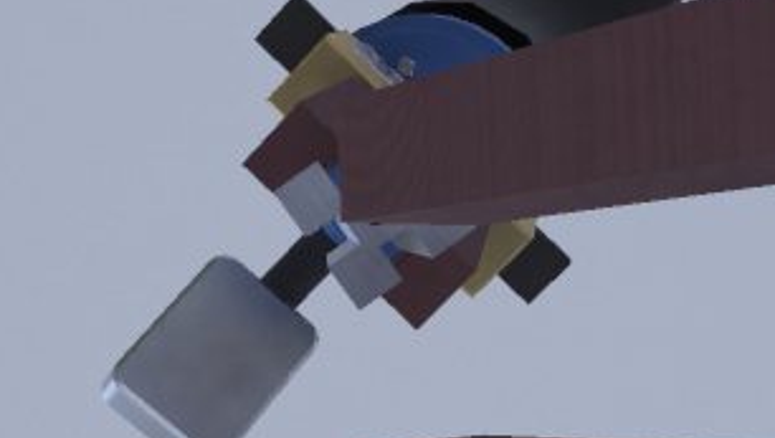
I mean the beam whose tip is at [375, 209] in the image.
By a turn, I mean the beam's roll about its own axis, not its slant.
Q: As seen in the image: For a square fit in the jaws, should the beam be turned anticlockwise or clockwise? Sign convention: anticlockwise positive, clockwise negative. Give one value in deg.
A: 11
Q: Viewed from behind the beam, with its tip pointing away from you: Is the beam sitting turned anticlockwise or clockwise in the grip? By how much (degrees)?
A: 11 degrees anticlockwise
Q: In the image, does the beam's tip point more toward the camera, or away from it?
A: Toward
